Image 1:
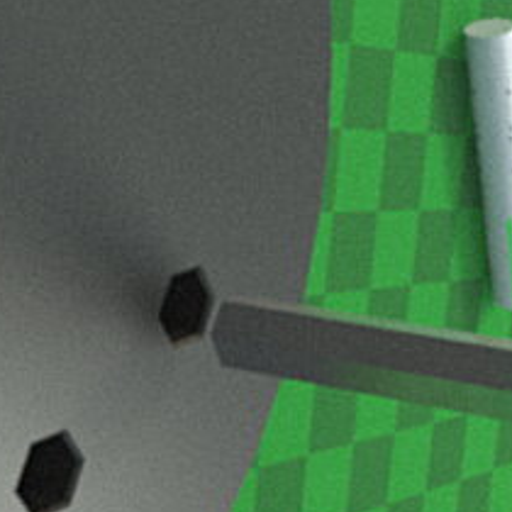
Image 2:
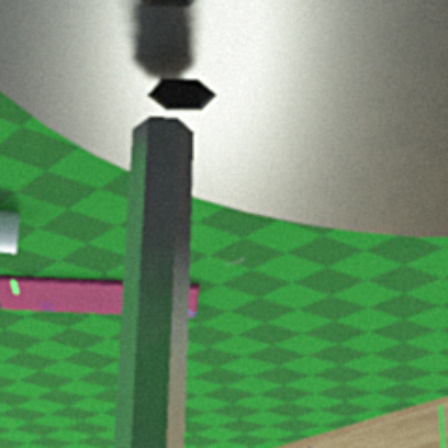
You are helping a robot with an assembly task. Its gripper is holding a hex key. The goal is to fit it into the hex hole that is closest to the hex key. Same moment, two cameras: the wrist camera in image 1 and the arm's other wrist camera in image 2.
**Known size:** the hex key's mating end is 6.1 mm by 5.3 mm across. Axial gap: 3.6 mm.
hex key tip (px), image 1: (230, 330)
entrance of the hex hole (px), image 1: (187, 307)
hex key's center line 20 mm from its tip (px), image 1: (452, 370)
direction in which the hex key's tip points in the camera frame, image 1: [-0.90, -0.14, 0.42]
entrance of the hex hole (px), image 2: (182, 95)
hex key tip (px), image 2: (163, 127)
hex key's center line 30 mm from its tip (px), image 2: (149, 432)
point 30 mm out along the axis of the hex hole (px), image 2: (169, 388)
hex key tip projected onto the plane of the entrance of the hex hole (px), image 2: (165, 95)
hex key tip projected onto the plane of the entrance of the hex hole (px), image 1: (194, 322)
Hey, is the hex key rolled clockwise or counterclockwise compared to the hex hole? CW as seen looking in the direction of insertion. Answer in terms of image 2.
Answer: clockwise
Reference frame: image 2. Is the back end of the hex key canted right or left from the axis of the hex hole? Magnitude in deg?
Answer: 0°
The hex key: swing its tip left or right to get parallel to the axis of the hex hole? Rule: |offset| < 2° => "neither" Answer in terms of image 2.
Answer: neither
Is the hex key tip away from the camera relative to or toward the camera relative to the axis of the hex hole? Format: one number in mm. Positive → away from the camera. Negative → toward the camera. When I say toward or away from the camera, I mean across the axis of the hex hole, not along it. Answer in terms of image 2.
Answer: +0.2
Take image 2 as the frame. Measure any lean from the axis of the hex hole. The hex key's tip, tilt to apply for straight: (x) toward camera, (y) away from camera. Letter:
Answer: y
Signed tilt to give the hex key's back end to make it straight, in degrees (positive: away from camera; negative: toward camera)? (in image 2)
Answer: -2°
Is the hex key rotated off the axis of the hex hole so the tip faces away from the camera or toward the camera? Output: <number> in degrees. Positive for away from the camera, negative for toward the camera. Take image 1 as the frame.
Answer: -1
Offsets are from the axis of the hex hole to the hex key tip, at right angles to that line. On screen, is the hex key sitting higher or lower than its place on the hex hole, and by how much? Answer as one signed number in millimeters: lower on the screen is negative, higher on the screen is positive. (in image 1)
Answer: -1.1 mm
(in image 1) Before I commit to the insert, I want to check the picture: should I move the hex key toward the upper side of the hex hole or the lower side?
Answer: Move it toward the upper side in the picture.
